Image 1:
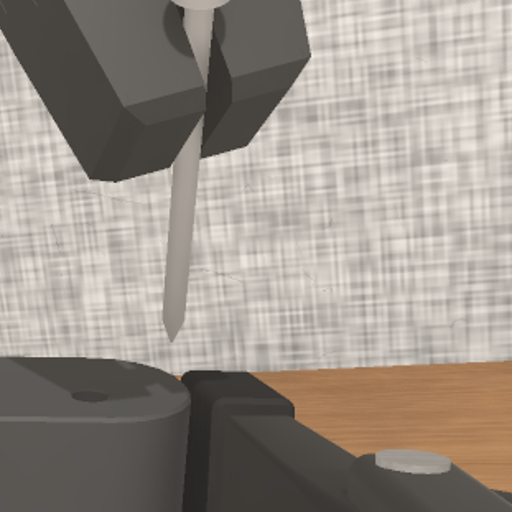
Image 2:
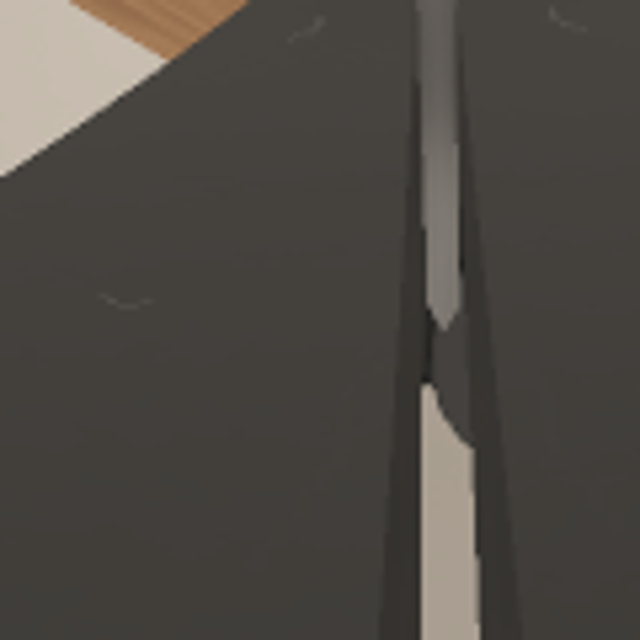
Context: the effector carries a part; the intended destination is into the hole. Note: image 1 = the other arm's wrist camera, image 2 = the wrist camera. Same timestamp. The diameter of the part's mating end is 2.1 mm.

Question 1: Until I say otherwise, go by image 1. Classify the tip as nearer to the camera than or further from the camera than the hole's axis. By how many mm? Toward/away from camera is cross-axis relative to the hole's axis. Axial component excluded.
4.1 mm further
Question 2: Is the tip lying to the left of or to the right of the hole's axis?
Right
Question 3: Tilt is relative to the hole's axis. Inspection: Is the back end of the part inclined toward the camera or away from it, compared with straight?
The back end is inclined 31° toward the camera.
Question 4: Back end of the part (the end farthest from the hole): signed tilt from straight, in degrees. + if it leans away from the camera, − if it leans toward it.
-31°
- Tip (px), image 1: (171, 341)
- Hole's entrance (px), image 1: (89, 395)
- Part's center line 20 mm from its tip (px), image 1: (184, 180)
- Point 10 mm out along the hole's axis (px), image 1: (95, 294)
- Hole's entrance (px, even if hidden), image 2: (575, 313)
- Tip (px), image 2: (444, 328)
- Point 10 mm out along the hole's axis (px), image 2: (549, 297)
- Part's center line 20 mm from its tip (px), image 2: (439, 146)
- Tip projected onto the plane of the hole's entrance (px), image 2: (459, 334)
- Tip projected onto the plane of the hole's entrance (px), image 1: (167, 386)
